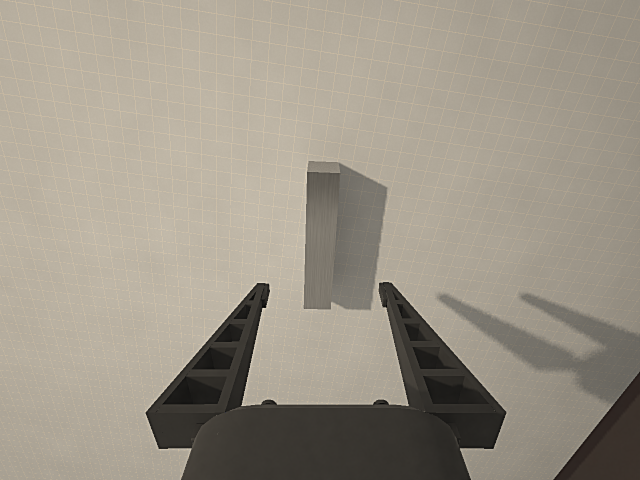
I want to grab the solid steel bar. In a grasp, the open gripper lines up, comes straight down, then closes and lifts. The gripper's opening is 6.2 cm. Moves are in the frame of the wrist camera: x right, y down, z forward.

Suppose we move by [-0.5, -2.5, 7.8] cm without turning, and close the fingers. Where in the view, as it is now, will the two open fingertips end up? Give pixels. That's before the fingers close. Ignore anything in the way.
[277, 242] and [355, 241]

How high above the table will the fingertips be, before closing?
2.4 cm

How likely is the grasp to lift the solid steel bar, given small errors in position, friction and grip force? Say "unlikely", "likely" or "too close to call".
likely

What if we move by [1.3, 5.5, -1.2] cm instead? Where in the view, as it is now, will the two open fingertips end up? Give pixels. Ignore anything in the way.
[290, 392] and [406, 392]

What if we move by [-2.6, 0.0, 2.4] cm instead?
[233, 281] and [330, 281]

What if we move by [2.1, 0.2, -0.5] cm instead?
[305, 292] and [418, 291]

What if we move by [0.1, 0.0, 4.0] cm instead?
[279, 279] and [369, 278]

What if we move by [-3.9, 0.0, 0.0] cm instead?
[200, 287] and [309, 286]

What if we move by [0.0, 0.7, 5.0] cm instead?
[279, 287] and [366, 287]
